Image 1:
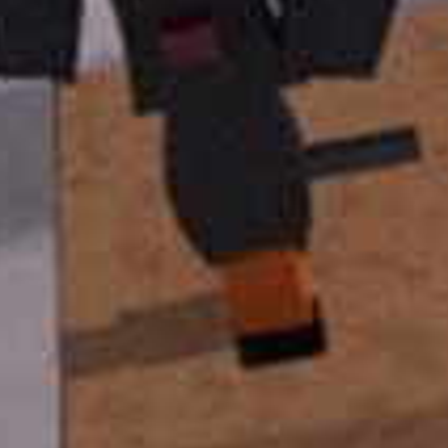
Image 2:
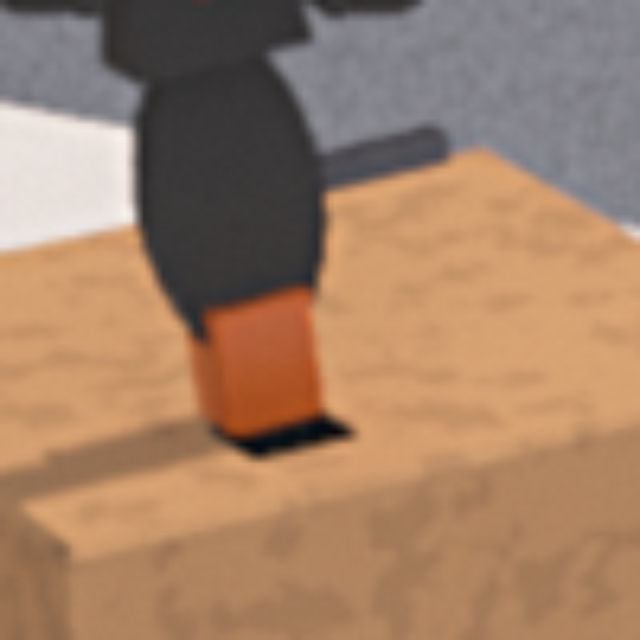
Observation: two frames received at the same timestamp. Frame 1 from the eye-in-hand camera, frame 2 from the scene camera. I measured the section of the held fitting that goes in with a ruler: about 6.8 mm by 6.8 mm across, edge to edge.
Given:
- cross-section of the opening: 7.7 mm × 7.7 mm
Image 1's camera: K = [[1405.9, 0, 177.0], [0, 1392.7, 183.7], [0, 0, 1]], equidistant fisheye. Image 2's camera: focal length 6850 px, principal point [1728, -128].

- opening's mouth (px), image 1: [279, 330]
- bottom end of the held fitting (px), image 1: [273, 304]
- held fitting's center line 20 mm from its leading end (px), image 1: [225, 128]
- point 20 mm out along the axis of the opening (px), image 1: [248, 161]
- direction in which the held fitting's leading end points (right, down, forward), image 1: [0.23, 0.76, 0.60]
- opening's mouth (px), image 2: [282, 431]
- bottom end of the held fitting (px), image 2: [261, 412]
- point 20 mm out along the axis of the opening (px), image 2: [265, 144]
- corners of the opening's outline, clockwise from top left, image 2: [203, 426], [310, 401], [362, 436], [254, 461]
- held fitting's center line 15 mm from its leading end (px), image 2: [229, 197]
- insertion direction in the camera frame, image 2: [-0.01, 0.96, 0.29]
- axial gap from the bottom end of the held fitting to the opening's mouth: 1 mm
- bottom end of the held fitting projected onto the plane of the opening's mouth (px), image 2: [262, 419]
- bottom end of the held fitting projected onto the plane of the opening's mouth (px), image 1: [273, 308]

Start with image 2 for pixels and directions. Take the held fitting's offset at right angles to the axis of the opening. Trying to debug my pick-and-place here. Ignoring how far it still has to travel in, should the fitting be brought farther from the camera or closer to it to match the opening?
Closer

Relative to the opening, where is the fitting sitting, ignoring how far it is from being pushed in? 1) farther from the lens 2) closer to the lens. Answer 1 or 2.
1

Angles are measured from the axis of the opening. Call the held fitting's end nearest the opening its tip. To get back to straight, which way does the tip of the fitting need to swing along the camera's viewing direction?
Away from the camera

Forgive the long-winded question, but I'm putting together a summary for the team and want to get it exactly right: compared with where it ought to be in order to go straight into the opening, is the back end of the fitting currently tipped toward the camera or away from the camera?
Away

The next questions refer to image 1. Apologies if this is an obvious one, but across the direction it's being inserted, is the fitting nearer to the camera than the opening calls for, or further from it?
further

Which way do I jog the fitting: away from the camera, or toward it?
toward
